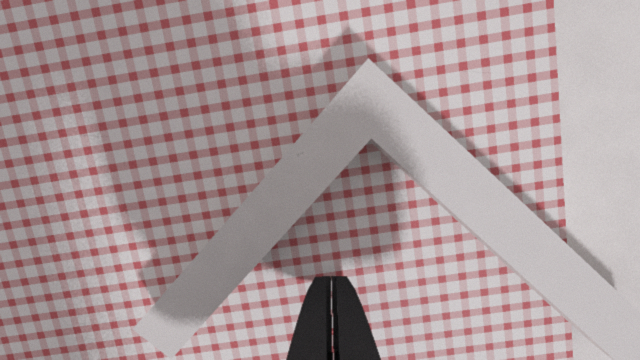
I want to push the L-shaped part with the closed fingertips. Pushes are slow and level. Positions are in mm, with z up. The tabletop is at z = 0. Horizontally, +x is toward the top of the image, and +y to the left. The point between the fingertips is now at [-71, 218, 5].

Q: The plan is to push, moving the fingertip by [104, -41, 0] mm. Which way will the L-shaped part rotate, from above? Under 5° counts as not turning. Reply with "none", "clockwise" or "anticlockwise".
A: clockwise

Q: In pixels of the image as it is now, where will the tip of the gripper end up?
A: [446, 9]

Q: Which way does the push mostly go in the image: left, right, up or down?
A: up

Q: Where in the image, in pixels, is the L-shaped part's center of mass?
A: [388, 224]

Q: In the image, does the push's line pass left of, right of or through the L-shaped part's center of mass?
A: Left of it
